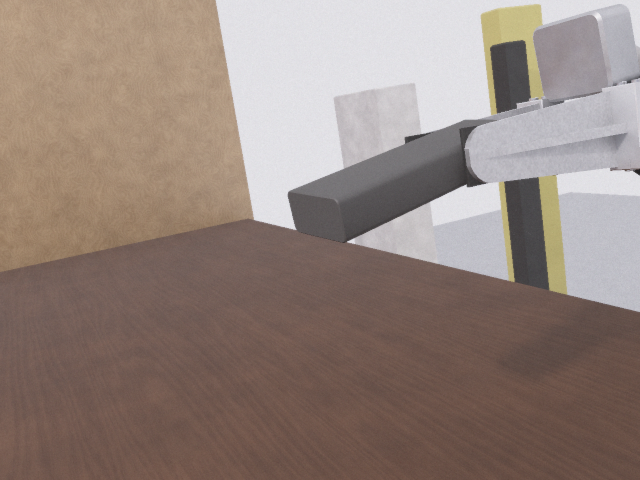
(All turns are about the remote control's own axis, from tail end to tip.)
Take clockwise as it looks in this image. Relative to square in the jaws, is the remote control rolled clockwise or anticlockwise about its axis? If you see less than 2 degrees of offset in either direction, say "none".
Clockwise
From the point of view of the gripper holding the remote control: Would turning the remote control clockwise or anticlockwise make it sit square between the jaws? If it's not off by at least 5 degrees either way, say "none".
Clockwise
